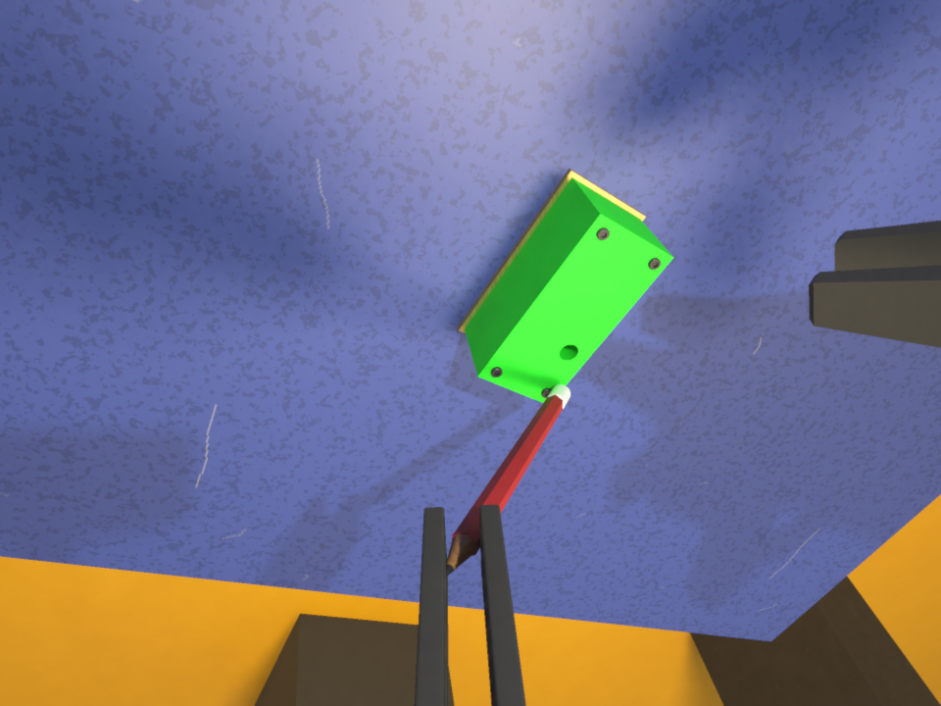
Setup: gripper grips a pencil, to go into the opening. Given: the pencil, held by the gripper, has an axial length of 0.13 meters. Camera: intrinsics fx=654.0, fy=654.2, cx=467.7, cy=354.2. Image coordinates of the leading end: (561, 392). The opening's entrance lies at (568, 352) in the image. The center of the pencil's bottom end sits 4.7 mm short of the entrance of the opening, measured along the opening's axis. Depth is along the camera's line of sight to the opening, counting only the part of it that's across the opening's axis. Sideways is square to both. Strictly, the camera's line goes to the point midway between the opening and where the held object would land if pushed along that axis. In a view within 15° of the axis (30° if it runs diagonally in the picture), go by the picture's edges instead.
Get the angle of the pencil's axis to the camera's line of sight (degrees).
23°
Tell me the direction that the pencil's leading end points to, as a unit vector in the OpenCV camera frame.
[0.34, -0.28, 0.90]
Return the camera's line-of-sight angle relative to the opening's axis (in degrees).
41°
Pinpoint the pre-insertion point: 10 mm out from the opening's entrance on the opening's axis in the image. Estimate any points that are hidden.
(576, 367)
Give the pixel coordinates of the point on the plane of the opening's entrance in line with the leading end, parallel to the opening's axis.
(558, 385)
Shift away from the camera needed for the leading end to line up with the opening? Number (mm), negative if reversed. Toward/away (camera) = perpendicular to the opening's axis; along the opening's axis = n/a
-14.2
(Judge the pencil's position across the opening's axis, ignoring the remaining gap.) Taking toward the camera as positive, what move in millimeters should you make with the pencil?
14.2 mm
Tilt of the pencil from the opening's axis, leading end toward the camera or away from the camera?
Away
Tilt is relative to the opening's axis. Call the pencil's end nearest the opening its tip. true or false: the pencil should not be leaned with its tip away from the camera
true
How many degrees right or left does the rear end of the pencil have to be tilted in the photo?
18° right.
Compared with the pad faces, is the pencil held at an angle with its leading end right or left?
Right
